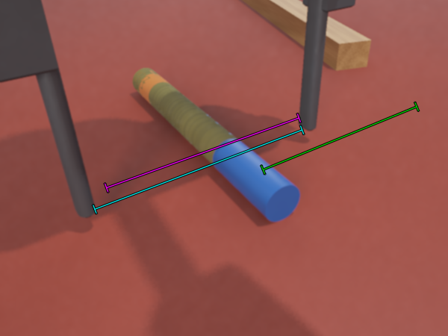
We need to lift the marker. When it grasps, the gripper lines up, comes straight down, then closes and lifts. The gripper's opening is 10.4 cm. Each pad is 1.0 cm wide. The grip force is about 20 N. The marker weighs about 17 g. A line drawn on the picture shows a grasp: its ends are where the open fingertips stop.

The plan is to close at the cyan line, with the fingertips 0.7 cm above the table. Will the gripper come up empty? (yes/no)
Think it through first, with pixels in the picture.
Open fingertips: (94, 209) and (302, 129)
Way in: clear.
The fingers overlap it by 0.9 cm from their tips.
Width at the pads: 1.6 cm
Once gripped, the pads press on it head-on.
Weight: about 17 g
Center of mass: (197, 127), 3.0 cm horizontally from the middle of where it's gripped
The pads can hold that.
Answer: no
